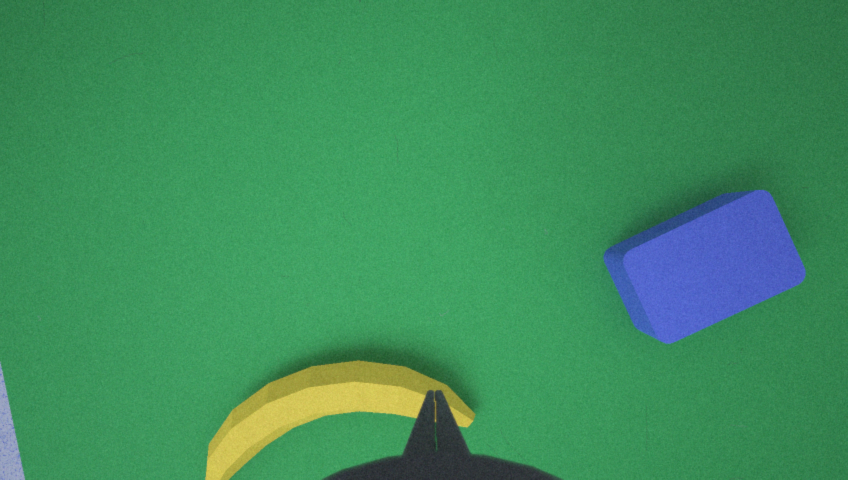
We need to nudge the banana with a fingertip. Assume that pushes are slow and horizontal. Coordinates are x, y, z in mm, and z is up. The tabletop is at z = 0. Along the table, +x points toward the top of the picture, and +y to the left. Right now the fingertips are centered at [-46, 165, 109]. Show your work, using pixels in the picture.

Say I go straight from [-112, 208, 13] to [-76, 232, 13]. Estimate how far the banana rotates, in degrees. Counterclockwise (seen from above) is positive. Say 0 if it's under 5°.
Center of mass: [323, 407]
Path: [363, 437] to [324, 380]
Looking along the push, its line passes 10 mm right of the center of mass.
Pushing on the right turns it counterclockwise.
Answer: 18
